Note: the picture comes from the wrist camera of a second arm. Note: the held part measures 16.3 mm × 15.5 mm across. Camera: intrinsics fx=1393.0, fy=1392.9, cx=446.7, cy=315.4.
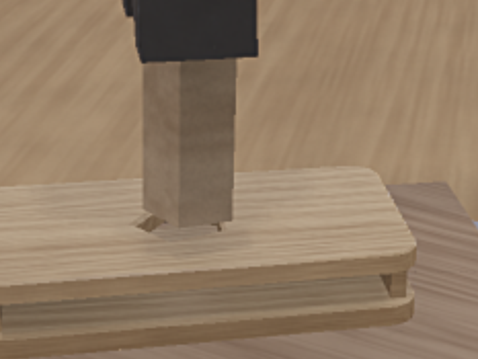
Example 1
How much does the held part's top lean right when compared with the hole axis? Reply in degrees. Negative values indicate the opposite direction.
+3
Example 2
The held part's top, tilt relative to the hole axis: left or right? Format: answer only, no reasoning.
right
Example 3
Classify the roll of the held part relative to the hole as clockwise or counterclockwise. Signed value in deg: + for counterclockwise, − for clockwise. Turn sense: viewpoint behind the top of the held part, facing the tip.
-3
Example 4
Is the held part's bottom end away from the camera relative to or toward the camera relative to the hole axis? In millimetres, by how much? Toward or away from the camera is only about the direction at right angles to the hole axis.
11.2 mm toward
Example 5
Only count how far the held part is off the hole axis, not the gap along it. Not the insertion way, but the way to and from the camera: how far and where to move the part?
11.2 mm farther from the camera
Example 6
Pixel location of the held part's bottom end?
[191, 209]
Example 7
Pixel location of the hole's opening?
[181, 220]
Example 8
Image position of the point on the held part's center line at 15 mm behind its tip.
[192, 131]
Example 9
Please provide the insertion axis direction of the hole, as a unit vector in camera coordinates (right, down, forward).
[-0.04, 0.88, 0.48]
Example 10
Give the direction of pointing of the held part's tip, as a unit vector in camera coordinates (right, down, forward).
[-0.10, 0.88, 0.47]
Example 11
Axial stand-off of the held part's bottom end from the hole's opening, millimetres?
7.3 mm
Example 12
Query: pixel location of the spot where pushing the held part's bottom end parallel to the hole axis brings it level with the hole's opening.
[193, 245]
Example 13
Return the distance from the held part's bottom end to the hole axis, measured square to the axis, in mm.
11.4
